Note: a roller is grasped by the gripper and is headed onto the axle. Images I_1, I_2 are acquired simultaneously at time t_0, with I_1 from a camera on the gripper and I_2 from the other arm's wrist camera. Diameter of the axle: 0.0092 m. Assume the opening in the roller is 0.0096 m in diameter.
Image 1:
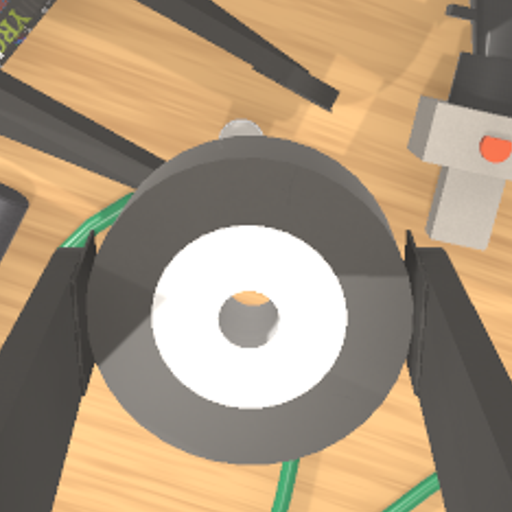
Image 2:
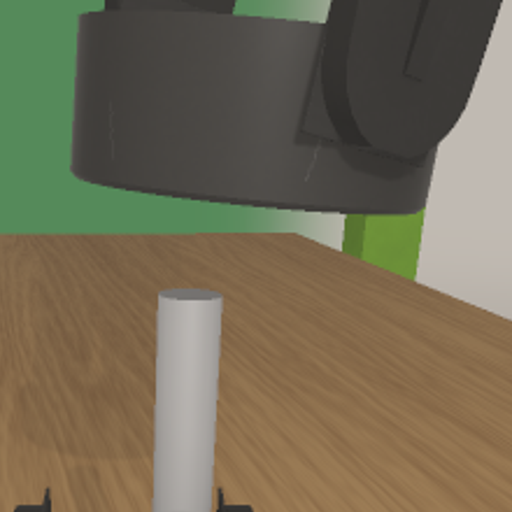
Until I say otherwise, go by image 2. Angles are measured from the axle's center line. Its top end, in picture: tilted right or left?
right
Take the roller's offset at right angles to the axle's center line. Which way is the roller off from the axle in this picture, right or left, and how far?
Right, 7.2 mm
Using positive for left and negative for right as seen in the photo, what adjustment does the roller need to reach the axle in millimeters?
+7.2 mm
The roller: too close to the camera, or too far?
Too far
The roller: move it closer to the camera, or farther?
Closer
